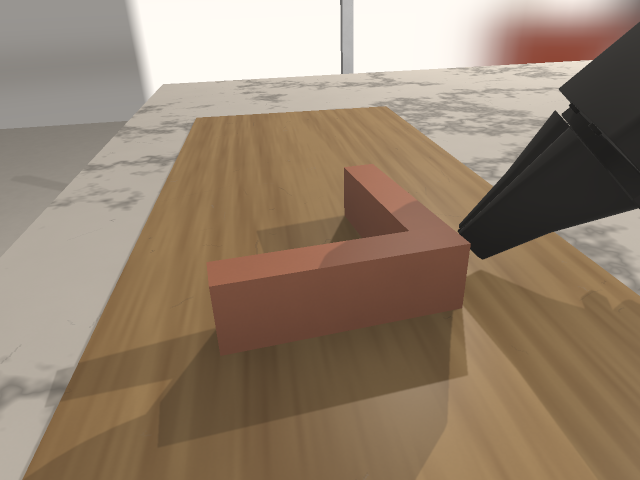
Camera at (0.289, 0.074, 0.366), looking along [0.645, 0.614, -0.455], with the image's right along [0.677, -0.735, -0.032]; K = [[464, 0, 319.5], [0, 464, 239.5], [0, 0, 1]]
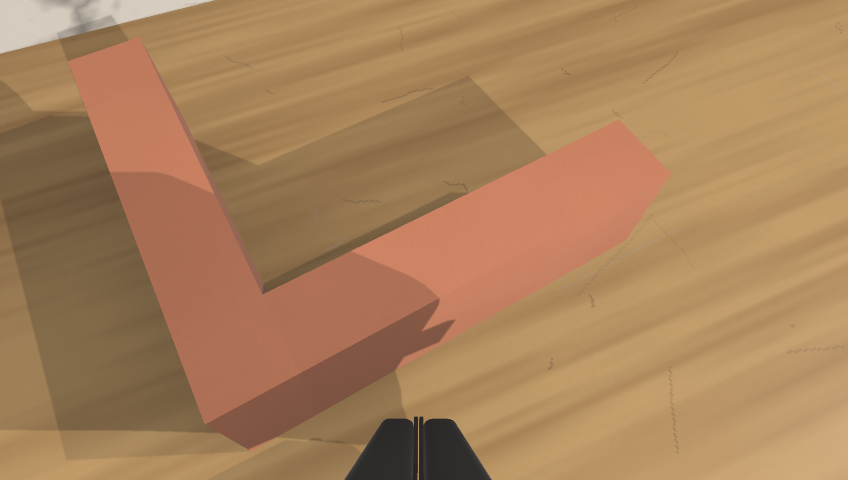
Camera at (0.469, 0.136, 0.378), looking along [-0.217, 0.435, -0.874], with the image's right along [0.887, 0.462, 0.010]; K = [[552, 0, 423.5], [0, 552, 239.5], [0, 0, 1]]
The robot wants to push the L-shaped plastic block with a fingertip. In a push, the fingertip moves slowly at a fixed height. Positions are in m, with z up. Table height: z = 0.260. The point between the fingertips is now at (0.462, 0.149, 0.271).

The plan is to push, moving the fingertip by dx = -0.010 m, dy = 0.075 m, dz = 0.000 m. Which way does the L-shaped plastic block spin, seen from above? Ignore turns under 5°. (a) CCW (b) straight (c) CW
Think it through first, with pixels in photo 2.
The push goes from (418, 452) to (526, 146).
In photo 2, it goes mostly up.
The center of mass is at (322, 244). Projected to the push's height, it's at (323, 250).
The push's line passes right of the center of mass.
Pushing up, right of the center of mass, turns it counterclockwise.
Answer: a

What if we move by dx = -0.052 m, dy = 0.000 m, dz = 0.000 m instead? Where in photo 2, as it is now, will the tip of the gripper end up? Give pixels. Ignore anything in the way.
(191, 327)
